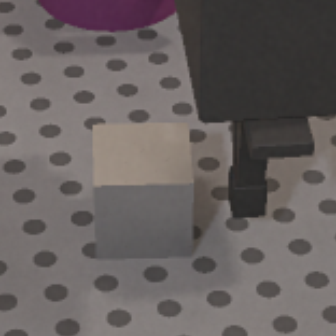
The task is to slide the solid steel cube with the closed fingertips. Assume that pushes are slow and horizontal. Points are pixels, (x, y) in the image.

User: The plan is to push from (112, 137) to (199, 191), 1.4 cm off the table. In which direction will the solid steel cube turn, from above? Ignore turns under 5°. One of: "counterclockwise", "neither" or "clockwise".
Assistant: clockwise
